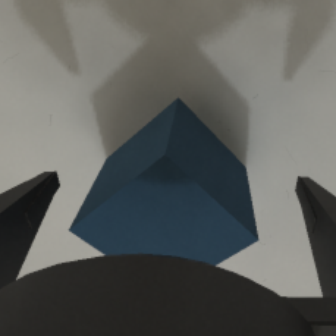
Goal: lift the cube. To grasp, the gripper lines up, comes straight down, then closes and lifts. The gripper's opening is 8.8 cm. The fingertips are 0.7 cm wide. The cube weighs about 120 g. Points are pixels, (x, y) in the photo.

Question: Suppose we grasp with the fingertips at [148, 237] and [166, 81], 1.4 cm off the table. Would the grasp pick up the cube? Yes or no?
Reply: Yes
